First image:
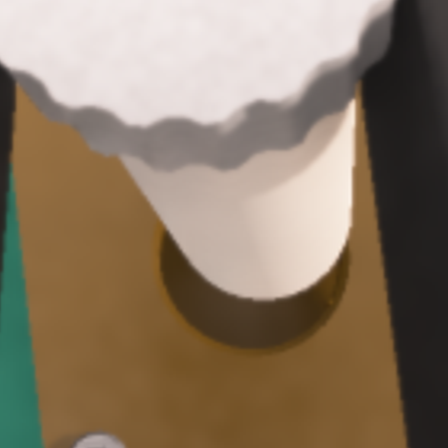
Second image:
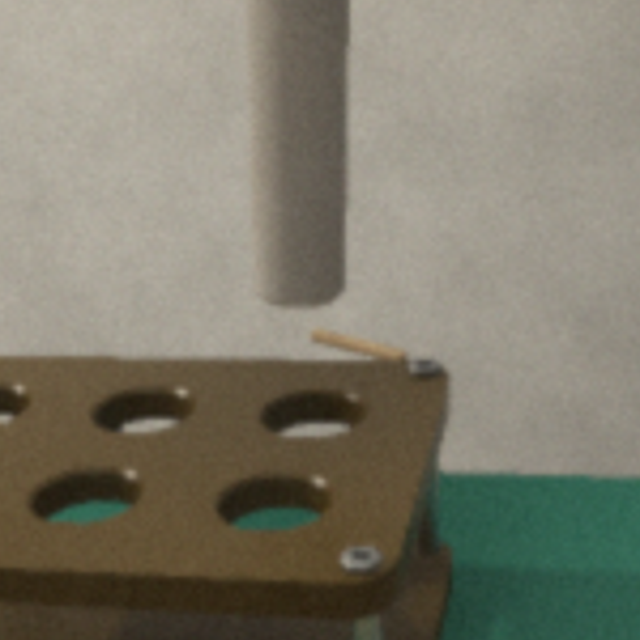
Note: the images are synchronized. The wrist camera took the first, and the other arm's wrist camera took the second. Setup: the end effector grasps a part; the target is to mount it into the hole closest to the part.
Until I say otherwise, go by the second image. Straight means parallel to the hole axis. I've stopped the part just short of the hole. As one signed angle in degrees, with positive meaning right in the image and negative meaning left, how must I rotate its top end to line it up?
-4°
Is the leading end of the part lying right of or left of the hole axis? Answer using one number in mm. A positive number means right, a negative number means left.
-0.8
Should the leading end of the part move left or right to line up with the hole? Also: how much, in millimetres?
0.8 mm right
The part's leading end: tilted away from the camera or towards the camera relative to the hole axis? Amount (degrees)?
2° away
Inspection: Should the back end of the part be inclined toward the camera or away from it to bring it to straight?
The back end should be inclined 2° away from the camera.
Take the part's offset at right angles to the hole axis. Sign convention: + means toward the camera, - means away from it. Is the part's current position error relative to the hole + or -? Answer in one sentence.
The error is +.
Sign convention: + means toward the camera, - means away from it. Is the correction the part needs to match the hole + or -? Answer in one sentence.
The correction is -.
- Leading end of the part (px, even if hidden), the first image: (261, 210)
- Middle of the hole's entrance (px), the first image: (250, 254)
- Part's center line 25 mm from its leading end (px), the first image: (248, 163)
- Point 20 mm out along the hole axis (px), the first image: (256, 229)
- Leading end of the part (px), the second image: (299, 291)
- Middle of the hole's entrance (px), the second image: (313, 412)
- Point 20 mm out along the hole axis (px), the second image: (305, 313)
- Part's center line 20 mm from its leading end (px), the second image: (298, 180)
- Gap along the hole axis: 24.6 mm
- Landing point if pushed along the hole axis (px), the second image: (310, 415)
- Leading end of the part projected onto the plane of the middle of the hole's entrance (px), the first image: (253, 243)
